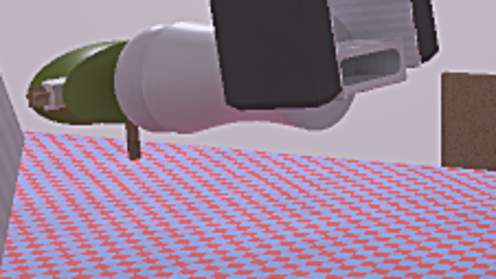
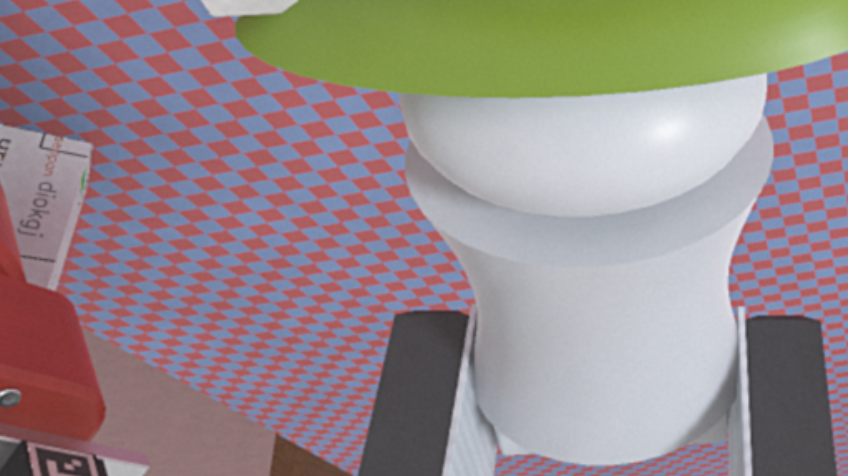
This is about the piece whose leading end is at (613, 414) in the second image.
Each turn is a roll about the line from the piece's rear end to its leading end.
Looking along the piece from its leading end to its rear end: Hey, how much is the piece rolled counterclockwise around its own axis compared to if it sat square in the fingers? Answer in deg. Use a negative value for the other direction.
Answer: -5
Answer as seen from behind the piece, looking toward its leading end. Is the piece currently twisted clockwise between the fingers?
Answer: no
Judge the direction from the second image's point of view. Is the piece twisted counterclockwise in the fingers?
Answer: yes
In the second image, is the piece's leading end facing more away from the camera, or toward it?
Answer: away
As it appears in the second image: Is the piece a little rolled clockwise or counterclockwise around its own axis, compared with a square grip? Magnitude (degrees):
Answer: 5° counterclockwise
